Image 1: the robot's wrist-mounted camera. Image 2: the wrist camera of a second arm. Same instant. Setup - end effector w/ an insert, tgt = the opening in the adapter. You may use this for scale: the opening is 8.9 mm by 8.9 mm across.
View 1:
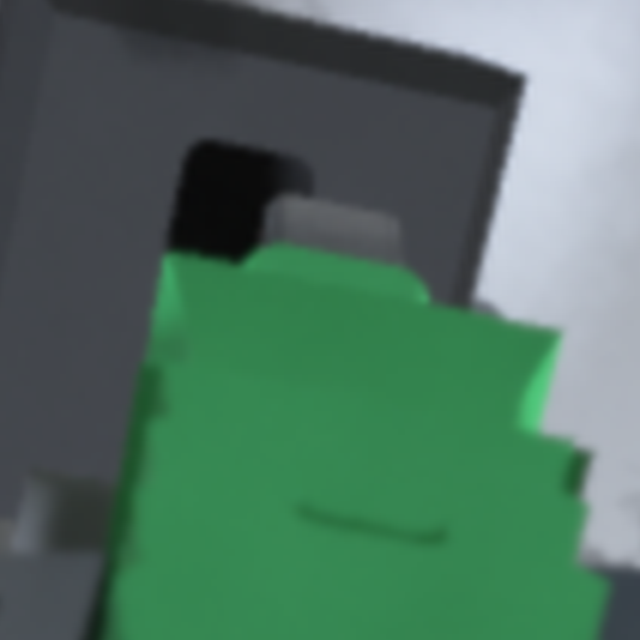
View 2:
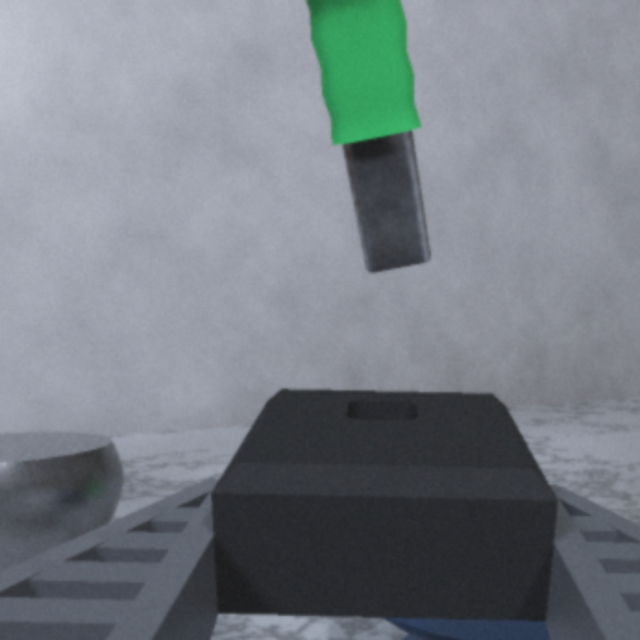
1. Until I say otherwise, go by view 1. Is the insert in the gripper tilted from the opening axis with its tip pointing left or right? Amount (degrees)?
right, 13.2 degrees
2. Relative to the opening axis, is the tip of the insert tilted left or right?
right
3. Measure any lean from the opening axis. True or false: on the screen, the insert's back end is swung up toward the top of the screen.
False
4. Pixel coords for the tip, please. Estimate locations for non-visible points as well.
(325, 267)
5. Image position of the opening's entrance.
(239, 214)
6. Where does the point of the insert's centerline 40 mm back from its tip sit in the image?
(316, 543)
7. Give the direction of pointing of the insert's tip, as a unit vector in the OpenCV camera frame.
[0.01, -0.37, 0.93]
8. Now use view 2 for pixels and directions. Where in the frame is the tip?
(397, 260)
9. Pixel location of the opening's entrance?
(382, 410)
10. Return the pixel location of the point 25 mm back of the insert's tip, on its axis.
(357, 25)
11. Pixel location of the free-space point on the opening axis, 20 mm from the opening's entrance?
(385, 248)
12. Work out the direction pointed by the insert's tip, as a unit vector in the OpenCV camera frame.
[0.18, 0.87, 0.46]
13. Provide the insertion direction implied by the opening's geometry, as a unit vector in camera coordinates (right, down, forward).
[-0.02, 0.95, 0.32]
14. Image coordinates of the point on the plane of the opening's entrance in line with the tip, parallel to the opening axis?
(393, 409)
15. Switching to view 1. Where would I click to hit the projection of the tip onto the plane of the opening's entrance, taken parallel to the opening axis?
(262, 214)
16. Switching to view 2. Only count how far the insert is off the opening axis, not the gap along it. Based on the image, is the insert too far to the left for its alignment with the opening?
No
